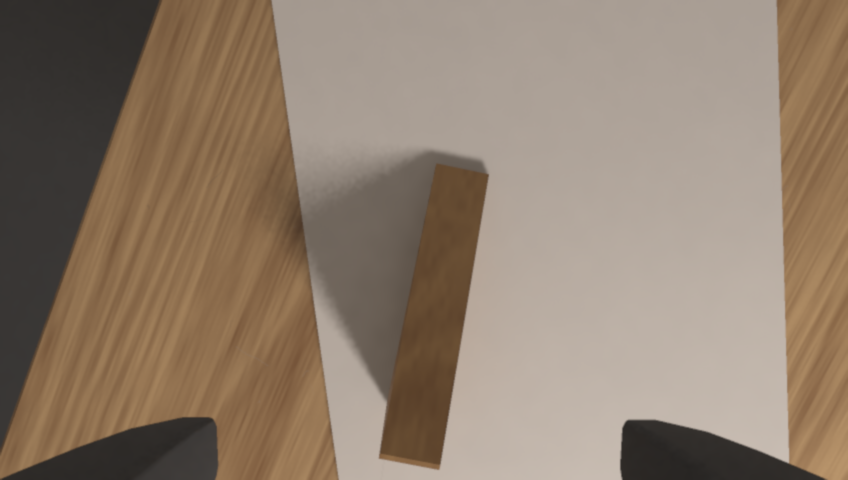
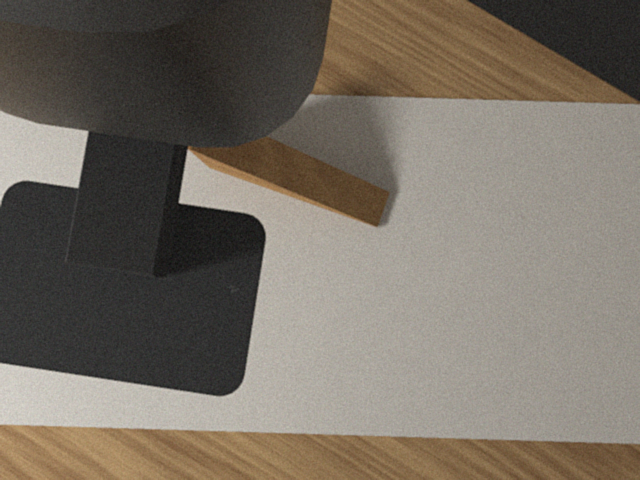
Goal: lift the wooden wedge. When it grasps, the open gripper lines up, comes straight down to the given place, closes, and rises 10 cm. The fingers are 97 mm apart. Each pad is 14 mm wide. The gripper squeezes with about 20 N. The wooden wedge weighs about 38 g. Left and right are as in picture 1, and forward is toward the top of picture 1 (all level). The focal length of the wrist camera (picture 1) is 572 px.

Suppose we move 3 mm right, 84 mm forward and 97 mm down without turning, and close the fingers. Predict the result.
The fingers miss it, and close on air.

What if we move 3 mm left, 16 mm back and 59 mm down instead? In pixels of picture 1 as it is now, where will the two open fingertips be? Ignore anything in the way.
(271, 406) and (552, 408)

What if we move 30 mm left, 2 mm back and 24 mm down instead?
(142, 410) and (486, 412)

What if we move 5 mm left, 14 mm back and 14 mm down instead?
(218, 471) and (581, 473)

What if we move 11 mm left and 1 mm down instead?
(173, 443) and (573, 446)
